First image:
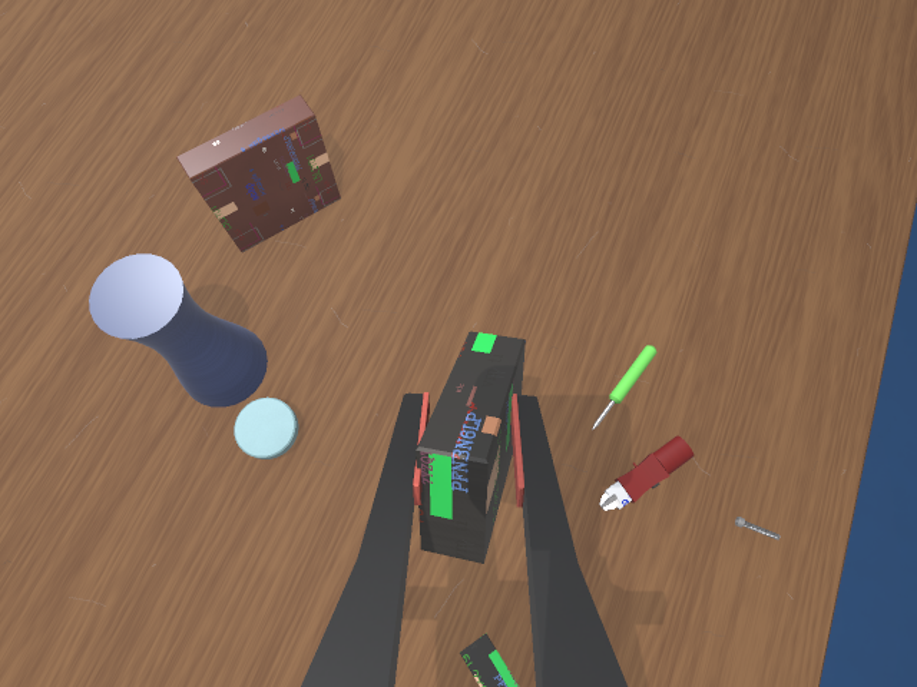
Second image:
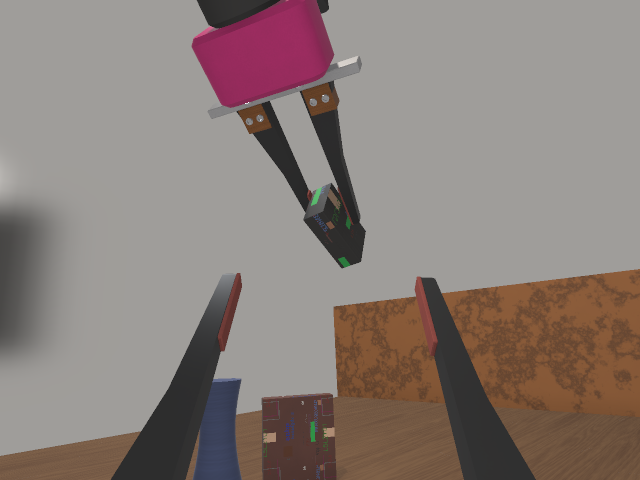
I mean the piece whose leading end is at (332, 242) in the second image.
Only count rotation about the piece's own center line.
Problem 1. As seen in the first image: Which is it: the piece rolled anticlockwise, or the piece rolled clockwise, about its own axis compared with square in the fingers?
clockwise
